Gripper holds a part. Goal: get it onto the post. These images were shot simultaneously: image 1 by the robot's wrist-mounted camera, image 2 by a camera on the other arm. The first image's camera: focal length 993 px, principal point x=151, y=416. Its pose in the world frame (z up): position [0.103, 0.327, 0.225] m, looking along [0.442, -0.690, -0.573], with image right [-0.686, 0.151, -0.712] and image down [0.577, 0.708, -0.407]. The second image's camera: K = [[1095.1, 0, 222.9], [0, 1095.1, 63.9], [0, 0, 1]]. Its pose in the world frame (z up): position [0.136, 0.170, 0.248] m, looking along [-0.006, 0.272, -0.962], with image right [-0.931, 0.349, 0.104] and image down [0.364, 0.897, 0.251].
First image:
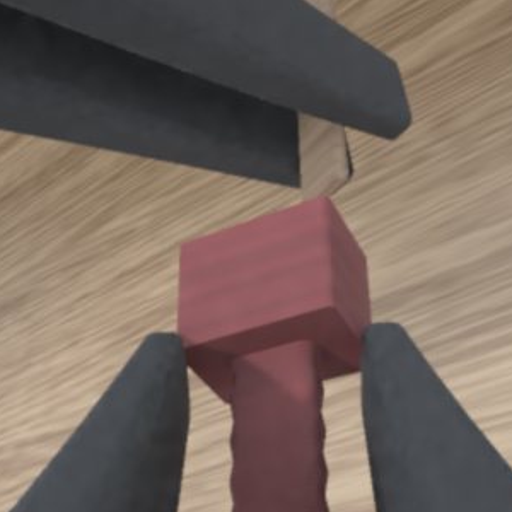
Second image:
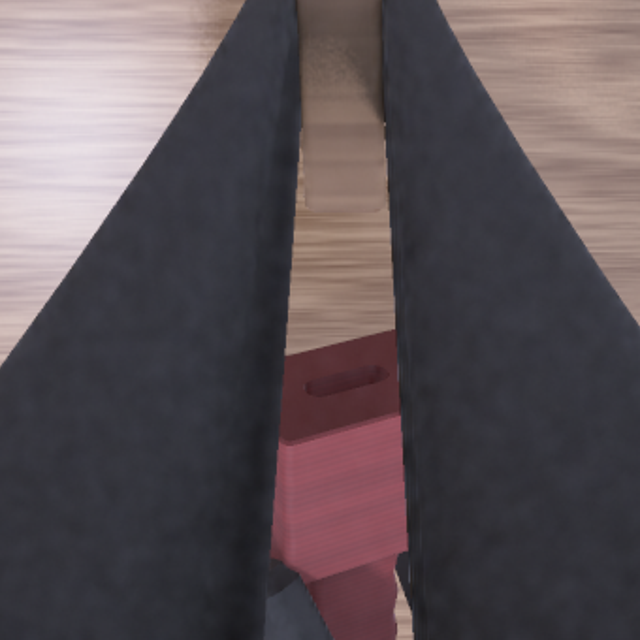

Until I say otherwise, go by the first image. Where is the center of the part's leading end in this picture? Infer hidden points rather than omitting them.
x=273, y=251

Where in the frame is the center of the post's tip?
x=325, y=194

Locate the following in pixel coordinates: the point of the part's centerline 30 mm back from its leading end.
x=277, y=469

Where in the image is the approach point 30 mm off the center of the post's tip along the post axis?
x=336, y=381

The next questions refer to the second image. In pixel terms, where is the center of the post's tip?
x=345, y=210

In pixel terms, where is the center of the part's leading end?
x=346, y=380

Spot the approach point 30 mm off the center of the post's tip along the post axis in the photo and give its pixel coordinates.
x=352, y=462

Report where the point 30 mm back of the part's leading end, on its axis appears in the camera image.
x=348, y=627

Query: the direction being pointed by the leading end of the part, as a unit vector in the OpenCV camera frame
[-0.04, -0.96, -0.29]

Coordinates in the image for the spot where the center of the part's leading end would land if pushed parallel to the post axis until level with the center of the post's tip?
x=342, y=248

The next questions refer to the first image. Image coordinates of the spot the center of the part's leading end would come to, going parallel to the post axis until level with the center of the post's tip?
x=271, y=167

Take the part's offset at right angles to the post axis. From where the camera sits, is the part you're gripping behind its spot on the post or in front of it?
In front

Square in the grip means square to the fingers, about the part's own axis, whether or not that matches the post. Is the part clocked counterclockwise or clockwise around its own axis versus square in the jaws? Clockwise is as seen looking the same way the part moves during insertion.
Counterclockwise

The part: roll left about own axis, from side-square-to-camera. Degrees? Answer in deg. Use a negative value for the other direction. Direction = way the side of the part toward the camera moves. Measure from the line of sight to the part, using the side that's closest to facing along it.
24

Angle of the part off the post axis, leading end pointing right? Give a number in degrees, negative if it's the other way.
0

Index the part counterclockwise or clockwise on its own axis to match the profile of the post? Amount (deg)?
Counterclockwise, 28 deg

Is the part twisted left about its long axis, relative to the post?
No

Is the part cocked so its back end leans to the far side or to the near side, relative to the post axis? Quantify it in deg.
Far side, 1 deg

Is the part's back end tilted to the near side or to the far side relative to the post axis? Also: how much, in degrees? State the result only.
Far side, 1 deg
